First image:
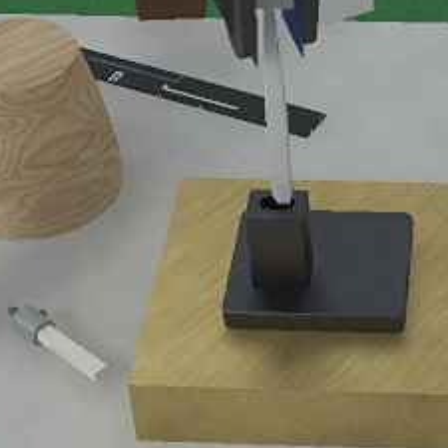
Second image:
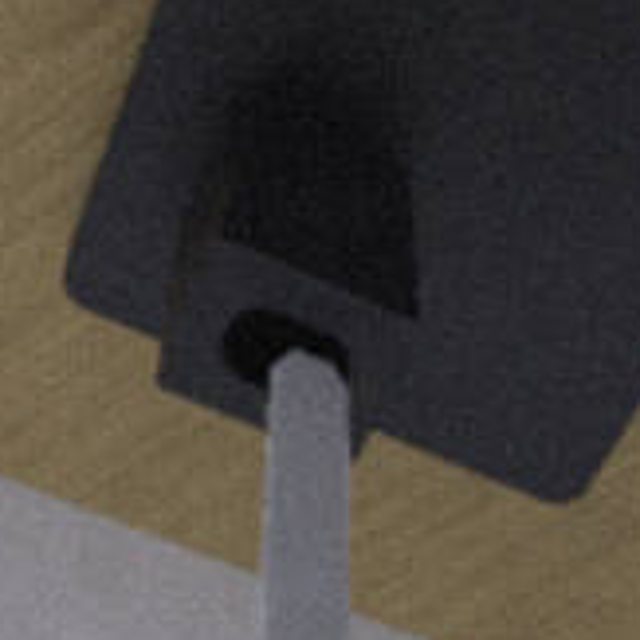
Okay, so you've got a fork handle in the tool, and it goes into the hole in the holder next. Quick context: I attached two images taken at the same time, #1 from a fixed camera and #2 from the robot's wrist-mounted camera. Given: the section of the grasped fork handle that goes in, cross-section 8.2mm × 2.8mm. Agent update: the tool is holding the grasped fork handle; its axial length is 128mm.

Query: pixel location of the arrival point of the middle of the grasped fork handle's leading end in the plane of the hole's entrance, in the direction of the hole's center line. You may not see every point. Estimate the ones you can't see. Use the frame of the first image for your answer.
(283, 202)
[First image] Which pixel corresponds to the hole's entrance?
(276, 202)
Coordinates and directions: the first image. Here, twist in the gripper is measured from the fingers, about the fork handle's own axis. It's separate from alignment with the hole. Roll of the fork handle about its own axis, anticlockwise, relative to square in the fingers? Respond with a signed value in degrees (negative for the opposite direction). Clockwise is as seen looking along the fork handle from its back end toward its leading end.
-25
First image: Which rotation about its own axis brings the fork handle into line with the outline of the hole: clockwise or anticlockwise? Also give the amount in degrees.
0°
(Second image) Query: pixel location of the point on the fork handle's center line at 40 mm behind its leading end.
(305, 582)
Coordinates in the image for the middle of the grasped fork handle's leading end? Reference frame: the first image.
(283, 201)
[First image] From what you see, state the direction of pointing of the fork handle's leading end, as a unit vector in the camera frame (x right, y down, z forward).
[0.02, 0.78, 0.63]
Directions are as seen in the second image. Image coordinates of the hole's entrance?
(287, 358)
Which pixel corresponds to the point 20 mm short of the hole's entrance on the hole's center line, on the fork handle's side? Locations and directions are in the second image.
(281, 459)
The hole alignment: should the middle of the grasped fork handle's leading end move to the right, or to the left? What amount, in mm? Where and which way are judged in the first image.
left, 2.5 mm
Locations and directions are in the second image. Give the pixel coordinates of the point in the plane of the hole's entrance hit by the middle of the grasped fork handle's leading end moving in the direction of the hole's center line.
(310, 363)
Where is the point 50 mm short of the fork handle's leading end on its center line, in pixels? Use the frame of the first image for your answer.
(275, 97)
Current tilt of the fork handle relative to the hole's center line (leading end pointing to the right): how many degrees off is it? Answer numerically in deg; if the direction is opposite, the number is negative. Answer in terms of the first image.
0
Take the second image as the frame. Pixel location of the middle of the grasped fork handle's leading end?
(310, 364)
